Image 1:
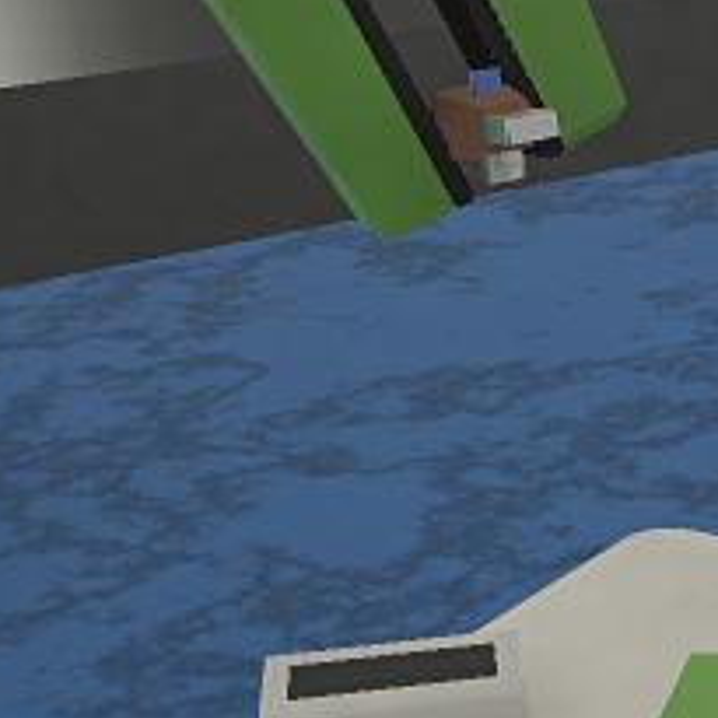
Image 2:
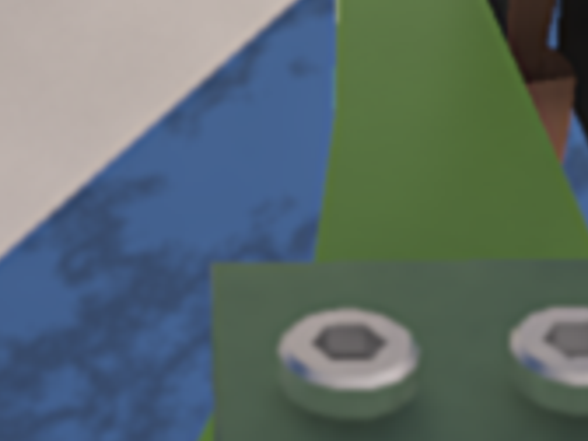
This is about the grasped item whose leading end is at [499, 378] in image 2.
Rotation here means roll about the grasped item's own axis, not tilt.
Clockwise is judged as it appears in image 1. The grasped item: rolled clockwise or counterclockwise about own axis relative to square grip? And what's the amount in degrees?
16.9° clockwise
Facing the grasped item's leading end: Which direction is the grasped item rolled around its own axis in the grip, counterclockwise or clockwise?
clockwise
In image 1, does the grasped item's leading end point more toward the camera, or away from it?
toward
